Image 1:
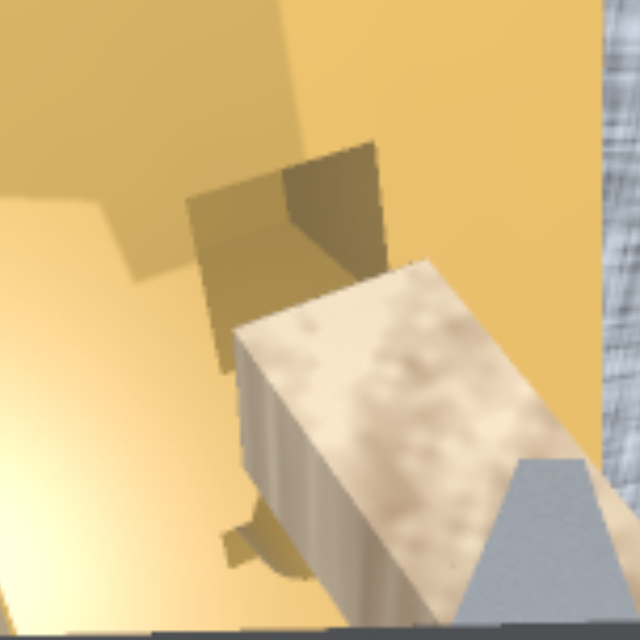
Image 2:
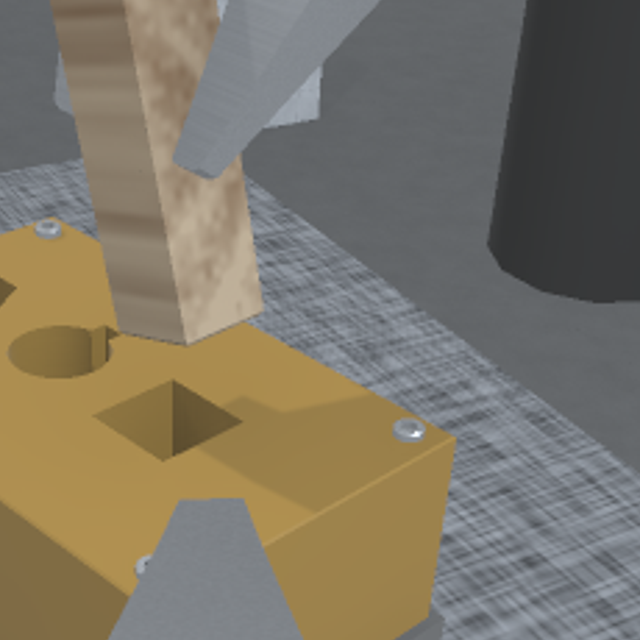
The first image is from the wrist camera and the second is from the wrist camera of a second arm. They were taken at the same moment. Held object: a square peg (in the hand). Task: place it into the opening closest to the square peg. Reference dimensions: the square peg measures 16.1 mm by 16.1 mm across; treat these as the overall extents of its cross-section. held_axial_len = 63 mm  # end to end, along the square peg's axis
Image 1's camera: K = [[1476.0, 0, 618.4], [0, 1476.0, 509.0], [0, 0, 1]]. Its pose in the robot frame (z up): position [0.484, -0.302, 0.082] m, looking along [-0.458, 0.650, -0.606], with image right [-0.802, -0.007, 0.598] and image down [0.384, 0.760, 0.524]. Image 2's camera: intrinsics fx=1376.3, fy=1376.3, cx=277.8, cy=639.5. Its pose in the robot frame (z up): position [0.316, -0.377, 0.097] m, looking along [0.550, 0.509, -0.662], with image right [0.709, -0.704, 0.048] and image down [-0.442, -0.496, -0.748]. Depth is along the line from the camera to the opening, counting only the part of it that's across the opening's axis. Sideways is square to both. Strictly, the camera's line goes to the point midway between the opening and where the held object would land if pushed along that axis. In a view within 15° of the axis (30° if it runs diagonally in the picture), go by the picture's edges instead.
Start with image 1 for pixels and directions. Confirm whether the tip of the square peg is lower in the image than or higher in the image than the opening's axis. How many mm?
lower, 4.2 mm

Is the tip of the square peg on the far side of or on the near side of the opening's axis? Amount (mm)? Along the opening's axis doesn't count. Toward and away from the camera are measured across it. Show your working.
Image 1: tip at [328, 359], opening at [297, 259]
Image 2: tip at [191, 325], opening at [167, 418]
Let g be the gap along the axis, d the offset away from image 1's camera, and s the offset downward in image 1
s ≈ 4.2 mm
In image 1 it looks 6.8 mm out along the axis: 0.61 g + 0.8 d - 0.02 s = 6.8
In image 2 it looks 3.8 mm across the axis (right is positive): -0.96 d + 0.29 s = 3.8
Solving: g = 14.8 mm, d = -2.7 mm
Final answer: near side, 2.7 mm

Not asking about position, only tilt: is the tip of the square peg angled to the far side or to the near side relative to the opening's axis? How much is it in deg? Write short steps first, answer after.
Tip at [328, 359]
20 mm back along its center line: [463, 543]
If it were straight, that would be at [465, 491]
The difference has a component of 42.8 px to the far side
At about 9.34 px/mm, that's 42.8 / 9.34 = 4.6 mm
Its tail end leans asin(4.6 / 20) = 13° that way, so its tip points to the near side
Final answer: near side, 13°

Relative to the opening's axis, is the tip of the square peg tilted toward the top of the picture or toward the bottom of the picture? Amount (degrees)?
up, 8°
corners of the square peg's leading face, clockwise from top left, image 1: [238, 326], [413, 262], [405, 386], [246, 451]
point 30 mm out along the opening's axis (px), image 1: [487, 431]
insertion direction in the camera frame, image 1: [-0.60, -0.52, 0.61]
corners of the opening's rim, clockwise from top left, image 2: [91, 415], [172, 379], [244, 422], [162, 462]
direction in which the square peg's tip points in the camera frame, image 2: [0.14, 0.85, 0.50]
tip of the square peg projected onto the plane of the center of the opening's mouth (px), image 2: [191, 408]
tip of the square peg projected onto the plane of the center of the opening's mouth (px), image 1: [243, 277]

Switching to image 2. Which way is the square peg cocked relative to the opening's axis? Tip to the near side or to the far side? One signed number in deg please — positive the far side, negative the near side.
-12

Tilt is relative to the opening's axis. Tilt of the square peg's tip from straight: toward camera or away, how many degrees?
Toward, 12°

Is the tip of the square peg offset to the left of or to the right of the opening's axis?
right
